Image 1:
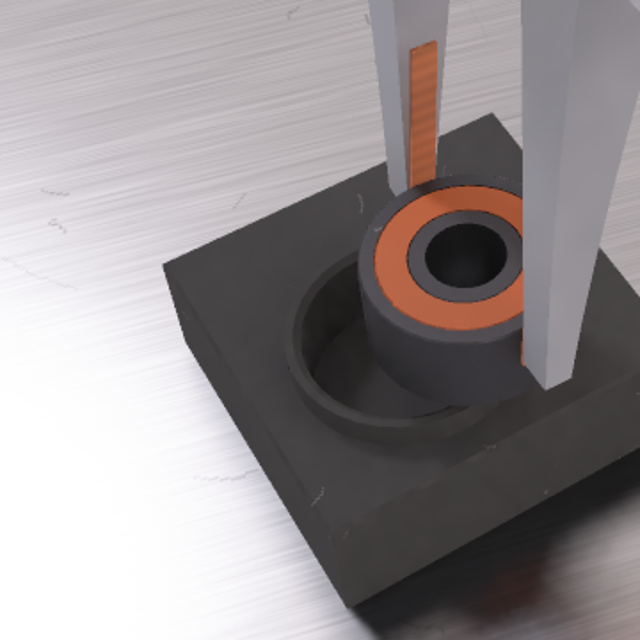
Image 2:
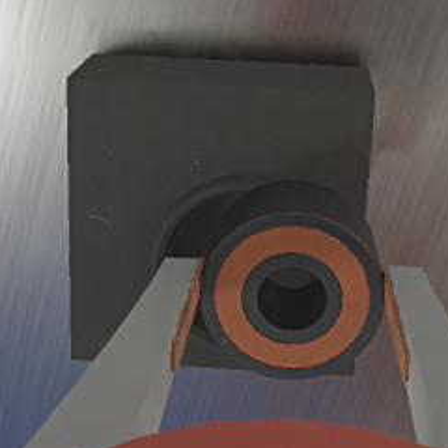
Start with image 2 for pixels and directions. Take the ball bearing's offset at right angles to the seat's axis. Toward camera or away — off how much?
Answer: 7.7 mm toward the camera.
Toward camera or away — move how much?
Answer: 7.7 mm away from the camera.
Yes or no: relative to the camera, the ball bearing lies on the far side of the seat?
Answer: No
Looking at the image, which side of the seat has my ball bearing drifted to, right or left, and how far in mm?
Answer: Right, 9.6 mm
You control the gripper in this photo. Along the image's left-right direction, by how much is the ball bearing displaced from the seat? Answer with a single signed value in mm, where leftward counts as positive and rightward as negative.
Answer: -9.6 mm
